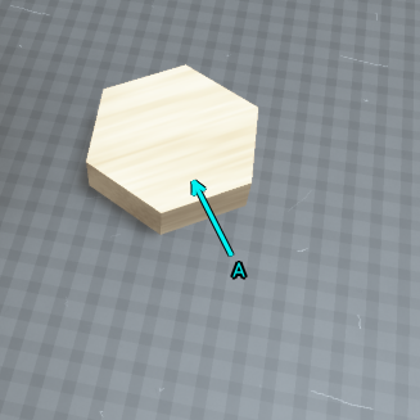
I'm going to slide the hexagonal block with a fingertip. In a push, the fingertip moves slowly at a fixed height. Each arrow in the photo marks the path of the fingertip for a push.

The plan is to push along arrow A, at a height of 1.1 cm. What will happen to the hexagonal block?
It slides along with almost no turn.

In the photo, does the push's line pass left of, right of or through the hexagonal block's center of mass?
Through it

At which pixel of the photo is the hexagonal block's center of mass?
(173, 146)

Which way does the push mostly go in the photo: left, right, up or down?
up

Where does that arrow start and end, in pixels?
From (230, 254) to (194, 182)
